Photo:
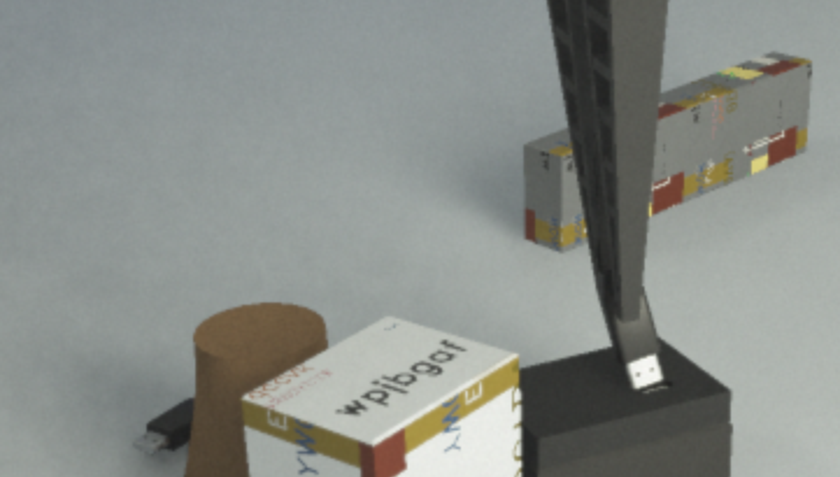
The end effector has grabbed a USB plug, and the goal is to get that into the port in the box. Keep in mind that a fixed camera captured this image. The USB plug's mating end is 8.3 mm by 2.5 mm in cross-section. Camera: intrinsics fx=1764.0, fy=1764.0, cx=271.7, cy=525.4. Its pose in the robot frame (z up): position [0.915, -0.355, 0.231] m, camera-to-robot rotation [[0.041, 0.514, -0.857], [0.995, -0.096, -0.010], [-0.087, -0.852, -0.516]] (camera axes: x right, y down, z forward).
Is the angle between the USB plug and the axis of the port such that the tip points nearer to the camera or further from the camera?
nearer

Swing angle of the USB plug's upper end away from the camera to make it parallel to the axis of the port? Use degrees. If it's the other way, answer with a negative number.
-14

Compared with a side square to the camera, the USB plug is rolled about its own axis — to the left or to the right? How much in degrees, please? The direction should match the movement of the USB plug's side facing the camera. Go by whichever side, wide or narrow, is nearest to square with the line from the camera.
Hard to tell from this view: probably between 3° left and 29° right. A closer look or another angle would help.

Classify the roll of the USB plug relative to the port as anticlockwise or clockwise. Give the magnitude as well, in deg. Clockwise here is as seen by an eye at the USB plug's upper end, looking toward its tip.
Unclear from this view: probably between 14° clockwise and 18° anticlockwise. I'd look again from closer, or from another side.

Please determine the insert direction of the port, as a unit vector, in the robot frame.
[0.00, 0.00, -1.00]

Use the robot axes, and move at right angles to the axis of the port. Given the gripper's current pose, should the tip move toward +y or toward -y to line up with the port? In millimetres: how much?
2 mm +y

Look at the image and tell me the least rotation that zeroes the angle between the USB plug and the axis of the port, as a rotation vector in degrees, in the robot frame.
[-13, 17, 0]

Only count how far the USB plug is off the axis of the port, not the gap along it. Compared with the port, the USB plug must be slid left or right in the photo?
Right

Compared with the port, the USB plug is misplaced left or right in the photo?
Left

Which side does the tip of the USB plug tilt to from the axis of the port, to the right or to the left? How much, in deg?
17° right

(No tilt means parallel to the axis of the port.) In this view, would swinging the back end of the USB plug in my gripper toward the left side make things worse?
Yes
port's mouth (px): x=655, y=386
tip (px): x=647, y=384
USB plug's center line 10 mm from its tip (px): x=636, y=346
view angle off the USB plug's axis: 78°
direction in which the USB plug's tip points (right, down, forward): [0.32, 0.92, 0.23]
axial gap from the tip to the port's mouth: 1 mm
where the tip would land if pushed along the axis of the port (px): x=647, y=387
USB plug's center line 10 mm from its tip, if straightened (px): x=648, y=347
